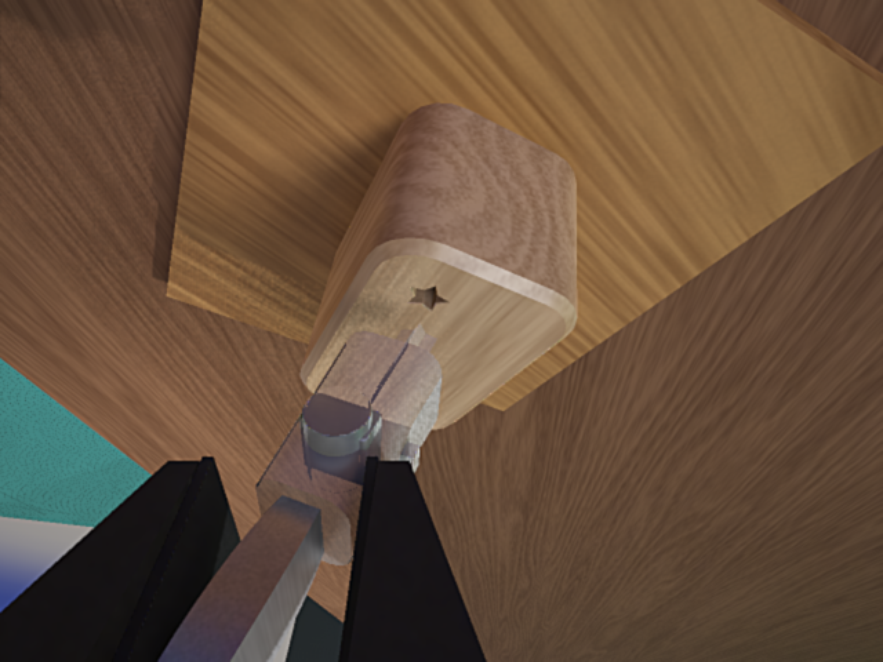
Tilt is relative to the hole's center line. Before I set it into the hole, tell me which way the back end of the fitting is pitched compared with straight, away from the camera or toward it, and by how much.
Toward the camera by 15.8°

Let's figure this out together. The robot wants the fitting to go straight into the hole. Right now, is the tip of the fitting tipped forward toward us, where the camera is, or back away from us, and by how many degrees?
Back away from us, 15.8 degrees.

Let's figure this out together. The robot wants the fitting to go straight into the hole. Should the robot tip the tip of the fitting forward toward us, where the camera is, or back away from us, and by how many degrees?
Forward toward us, 15.8 degrees.

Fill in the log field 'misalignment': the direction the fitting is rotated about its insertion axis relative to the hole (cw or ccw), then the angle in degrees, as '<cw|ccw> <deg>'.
ccw 24.9

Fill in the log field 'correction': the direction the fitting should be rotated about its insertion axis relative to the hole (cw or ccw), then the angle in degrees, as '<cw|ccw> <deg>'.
cw 24.9

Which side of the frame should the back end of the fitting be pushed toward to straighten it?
Right

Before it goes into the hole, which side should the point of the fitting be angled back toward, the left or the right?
It should be angled back toward the left.
